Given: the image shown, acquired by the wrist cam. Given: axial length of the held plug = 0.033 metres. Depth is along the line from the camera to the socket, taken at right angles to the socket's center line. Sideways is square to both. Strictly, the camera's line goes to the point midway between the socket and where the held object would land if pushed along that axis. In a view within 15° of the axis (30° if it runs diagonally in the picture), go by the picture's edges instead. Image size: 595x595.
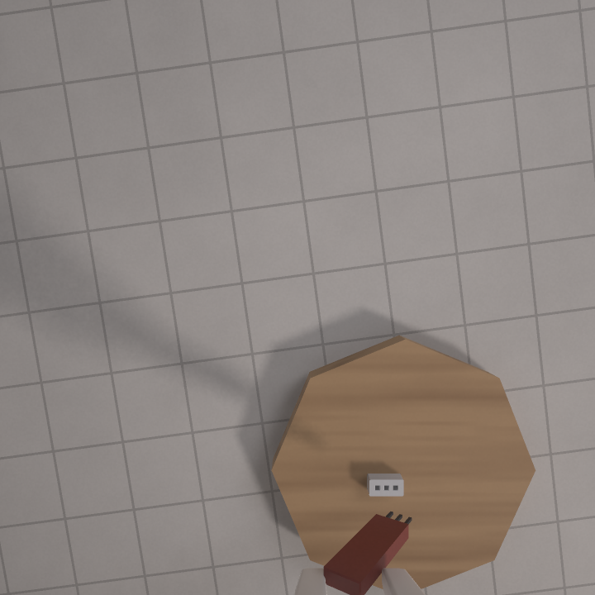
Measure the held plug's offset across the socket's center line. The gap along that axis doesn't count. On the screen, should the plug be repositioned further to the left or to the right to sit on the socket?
It should be repositioned further to the left.

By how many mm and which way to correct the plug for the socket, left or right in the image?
1 mm left

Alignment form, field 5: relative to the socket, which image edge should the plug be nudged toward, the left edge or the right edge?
Left edge

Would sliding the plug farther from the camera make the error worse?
Yes

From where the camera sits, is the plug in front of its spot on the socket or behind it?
behind

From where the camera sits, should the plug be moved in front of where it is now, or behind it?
in front

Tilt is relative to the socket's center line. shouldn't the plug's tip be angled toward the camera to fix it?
yes

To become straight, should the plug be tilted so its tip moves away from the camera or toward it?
It should be tilted so its tip moves toward the camera.

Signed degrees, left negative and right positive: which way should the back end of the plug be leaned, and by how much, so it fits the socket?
+30°

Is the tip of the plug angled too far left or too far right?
Too far right
